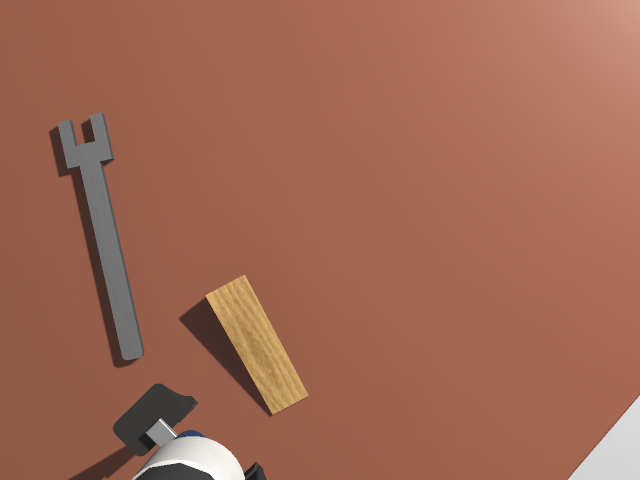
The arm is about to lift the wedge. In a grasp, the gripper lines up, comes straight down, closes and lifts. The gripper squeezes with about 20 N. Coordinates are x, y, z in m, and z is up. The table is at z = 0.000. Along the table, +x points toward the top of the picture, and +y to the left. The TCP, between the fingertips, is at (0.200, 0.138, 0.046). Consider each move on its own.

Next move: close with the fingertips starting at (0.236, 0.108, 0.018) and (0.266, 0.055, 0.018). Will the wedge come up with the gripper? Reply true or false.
false

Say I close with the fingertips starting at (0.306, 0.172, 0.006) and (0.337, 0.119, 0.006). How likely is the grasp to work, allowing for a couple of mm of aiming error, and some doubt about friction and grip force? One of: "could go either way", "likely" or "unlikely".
unlikely

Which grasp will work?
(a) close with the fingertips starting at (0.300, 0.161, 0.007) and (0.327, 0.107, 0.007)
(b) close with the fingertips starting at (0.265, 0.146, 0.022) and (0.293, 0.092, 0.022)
(a)

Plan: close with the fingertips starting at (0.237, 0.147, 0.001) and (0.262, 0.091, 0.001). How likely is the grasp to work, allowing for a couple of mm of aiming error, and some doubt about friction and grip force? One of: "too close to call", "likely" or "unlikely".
too close to call

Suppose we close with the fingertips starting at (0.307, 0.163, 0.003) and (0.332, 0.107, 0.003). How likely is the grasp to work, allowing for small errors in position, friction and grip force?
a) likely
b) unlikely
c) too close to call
a

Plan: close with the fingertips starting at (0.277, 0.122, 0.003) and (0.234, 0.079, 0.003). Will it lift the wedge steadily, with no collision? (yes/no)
no

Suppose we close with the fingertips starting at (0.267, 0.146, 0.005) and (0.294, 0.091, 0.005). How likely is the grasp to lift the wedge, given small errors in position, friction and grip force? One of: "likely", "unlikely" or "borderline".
likely

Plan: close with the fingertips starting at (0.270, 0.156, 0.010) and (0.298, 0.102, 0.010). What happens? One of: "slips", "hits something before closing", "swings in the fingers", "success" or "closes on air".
success

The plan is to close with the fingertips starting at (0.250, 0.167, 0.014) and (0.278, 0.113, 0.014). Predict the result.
A finger hits the wedge on the way in.

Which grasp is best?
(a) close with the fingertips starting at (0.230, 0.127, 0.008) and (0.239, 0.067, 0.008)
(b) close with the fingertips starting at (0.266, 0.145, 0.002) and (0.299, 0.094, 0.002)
(b)

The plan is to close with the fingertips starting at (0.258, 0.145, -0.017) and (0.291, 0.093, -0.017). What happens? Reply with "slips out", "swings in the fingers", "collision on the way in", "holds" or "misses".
collision on the way in

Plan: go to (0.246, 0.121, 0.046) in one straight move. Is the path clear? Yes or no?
Yes
